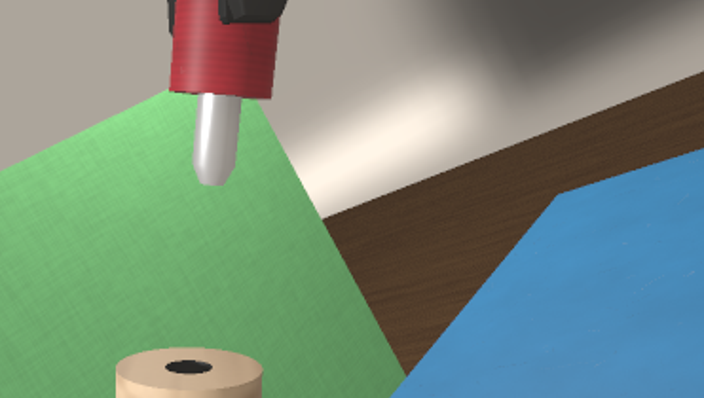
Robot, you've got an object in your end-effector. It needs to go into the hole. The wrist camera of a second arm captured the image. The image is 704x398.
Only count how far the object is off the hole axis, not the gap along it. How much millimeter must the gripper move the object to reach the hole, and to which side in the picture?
2.0 mm to the left

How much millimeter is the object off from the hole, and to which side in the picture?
2.0 mm to the right

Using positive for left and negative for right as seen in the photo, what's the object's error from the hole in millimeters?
-2.0 mm

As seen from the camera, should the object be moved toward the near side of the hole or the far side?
near

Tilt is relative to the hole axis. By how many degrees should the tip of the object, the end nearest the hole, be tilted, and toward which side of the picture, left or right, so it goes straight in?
5° to the right

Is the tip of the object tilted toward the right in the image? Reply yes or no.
no

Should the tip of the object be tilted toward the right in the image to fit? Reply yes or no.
yes
